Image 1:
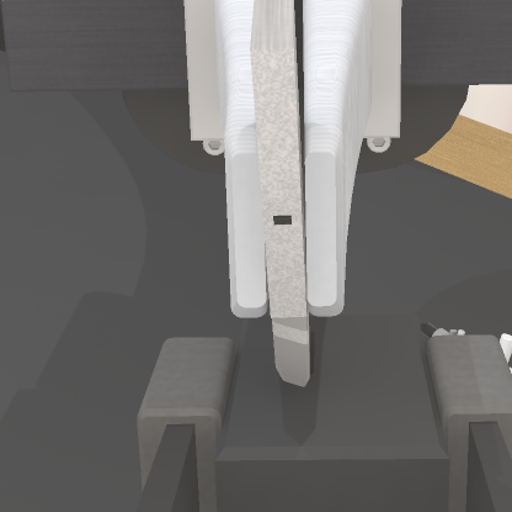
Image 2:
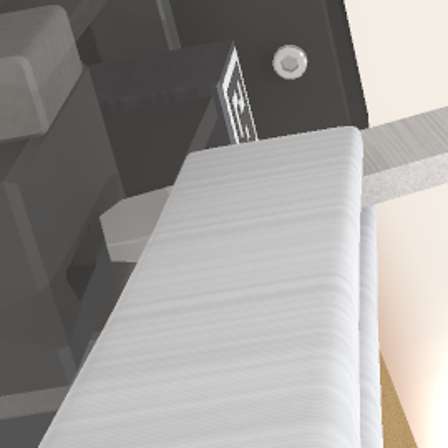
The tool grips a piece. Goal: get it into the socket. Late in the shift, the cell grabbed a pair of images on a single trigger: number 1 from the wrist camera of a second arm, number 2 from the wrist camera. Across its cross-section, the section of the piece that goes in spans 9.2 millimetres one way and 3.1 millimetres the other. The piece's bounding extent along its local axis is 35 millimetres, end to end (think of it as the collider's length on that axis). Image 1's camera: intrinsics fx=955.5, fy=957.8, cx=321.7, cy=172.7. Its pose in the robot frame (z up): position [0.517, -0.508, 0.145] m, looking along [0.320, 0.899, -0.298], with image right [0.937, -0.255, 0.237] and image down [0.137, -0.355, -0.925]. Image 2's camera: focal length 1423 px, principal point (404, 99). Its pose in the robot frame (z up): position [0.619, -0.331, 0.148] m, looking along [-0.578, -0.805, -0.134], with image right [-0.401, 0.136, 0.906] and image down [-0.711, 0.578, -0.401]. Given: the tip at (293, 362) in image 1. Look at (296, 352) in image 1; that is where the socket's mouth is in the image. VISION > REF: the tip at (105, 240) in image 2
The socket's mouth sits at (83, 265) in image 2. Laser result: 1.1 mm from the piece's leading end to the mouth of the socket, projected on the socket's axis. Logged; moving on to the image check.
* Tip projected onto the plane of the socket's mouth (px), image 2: (93, 242)
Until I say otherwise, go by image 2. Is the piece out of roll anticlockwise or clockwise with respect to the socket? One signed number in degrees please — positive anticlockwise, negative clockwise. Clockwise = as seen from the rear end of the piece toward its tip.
1
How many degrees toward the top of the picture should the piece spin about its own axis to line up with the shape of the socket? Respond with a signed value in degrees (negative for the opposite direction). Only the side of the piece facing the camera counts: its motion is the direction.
1
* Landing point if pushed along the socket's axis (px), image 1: (294, 372)
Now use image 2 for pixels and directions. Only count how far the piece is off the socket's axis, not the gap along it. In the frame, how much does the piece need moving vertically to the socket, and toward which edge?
2 mm, toward the bottom edge
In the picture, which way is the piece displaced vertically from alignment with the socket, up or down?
Up
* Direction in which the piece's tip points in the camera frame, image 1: [0.03, 0.83, 0.55]
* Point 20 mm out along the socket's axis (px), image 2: (304, 229)
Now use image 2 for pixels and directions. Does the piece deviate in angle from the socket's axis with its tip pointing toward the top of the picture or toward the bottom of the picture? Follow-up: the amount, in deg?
Down, 7°
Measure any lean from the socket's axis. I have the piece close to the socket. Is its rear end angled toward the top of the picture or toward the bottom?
Top
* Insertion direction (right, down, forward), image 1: [0.01, 0.96, 0.27]
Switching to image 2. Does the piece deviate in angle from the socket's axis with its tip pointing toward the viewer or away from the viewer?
Toward
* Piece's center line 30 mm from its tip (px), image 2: (414, 152)
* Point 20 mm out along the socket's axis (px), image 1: (292, 157)
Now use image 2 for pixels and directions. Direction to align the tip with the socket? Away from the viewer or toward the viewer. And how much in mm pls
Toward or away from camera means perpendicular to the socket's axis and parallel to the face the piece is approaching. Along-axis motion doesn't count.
Toward, 4 mm
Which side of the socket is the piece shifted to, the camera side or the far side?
The far side, 4 mm.
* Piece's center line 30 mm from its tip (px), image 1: (276, 82)
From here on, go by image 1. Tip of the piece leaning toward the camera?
No
